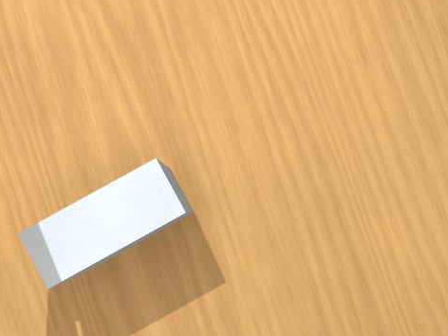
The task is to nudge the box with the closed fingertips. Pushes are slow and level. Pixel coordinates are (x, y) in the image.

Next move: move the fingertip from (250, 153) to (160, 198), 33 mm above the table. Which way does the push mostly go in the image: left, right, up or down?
left

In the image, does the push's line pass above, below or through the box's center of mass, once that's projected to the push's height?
Through it

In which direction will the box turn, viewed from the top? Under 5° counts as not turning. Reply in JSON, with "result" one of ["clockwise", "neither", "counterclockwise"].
{"result": "neither"}
